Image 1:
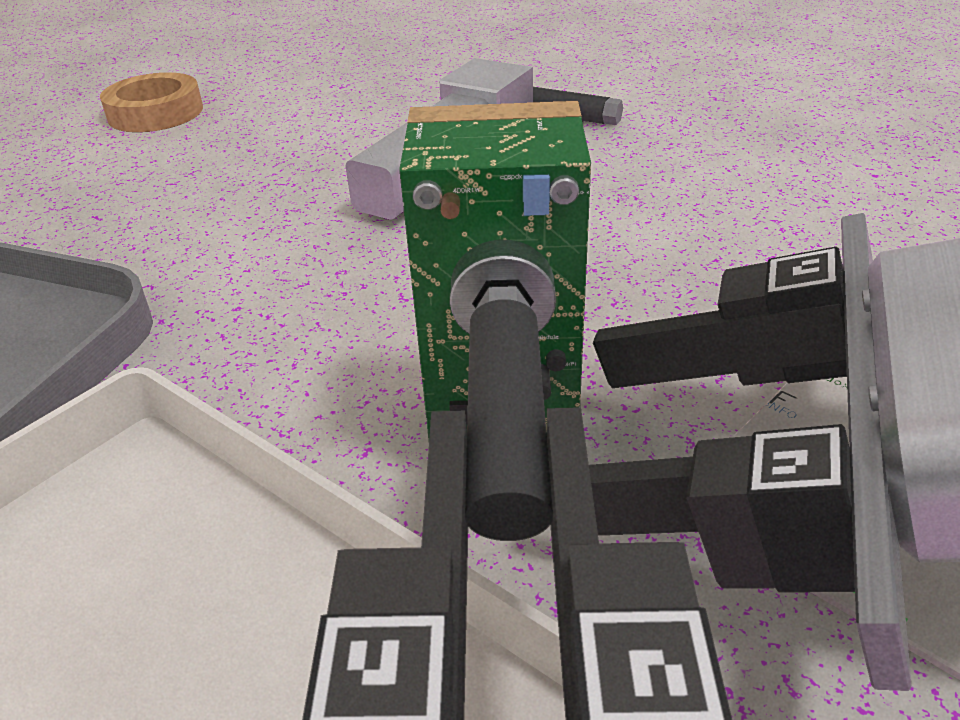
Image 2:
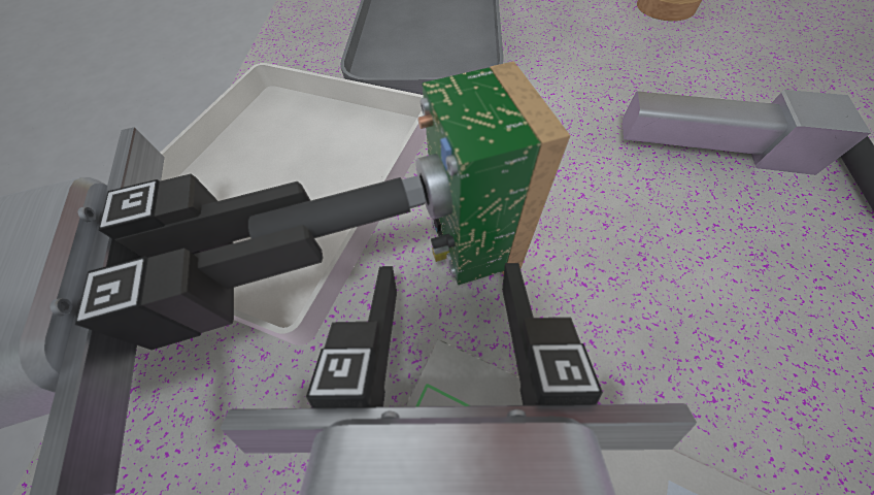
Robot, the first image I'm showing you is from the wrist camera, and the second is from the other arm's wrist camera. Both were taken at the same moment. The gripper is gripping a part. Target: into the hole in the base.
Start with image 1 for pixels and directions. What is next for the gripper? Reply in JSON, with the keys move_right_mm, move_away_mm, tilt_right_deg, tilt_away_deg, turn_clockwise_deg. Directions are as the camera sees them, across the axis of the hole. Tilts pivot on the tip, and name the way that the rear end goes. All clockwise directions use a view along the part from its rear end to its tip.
{"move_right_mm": 0.0, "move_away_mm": 0.0, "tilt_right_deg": 0, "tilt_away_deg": 0, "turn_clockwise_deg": 0}

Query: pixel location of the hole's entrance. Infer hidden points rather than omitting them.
(502, 302)

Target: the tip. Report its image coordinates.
(503, 305)

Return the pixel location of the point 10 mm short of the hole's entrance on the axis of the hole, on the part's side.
(503, 329)

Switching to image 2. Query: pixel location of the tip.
(421, 190)

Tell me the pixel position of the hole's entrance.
(424, 189)

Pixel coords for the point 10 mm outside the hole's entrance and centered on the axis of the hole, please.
(398, 196)

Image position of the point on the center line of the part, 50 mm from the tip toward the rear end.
(287, 226)

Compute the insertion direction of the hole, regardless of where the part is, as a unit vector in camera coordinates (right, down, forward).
[0.95, -0.28, 0.12]

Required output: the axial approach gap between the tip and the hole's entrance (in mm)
1 mm

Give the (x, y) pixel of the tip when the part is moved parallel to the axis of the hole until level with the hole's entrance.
(424, 189)

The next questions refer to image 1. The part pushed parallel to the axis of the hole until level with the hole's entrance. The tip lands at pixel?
(502, 302)
